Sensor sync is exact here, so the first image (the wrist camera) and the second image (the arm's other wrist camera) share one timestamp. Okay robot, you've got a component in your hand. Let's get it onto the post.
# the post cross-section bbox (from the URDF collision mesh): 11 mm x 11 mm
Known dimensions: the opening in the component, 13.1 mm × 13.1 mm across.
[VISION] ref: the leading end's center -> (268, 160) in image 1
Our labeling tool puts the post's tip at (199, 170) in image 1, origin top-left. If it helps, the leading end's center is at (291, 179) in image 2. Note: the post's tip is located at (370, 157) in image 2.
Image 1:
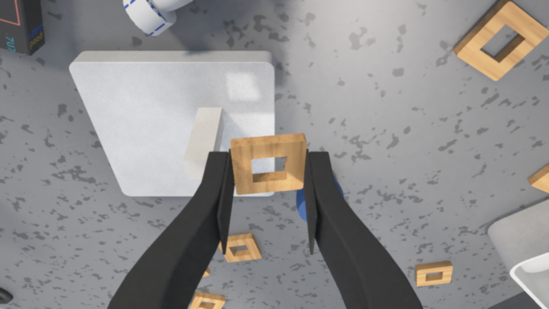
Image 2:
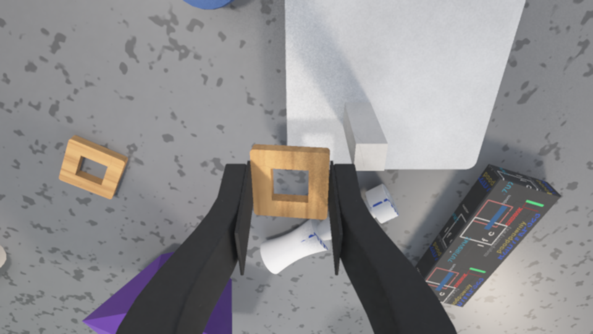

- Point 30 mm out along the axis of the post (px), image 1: (184, 232)
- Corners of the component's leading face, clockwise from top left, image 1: (229, 138), (304, 132), (300, 180), (236, 186)
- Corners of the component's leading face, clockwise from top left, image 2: (252, 143), (330, 147), (327, 212), (256, 207)
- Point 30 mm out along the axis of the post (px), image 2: (387, 212)
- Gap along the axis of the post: 2.5 mm
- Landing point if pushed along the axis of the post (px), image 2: (291, 175)
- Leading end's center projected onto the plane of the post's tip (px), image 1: (268, 156)

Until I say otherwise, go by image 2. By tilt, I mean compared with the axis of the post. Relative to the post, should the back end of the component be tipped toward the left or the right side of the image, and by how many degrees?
Toward the right side, 6 degrees

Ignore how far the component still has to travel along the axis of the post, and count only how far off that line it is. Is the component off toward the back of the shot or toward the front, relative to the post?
Toward the back

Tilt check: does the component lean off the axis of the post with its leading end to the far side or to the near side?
Far side

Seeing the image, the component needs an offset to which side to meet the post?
The right

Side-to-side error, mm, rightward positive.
-28.7 mm

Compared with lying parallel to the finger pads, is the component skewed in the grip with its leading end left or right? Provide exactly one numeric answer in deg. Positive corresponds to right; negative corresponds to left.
7
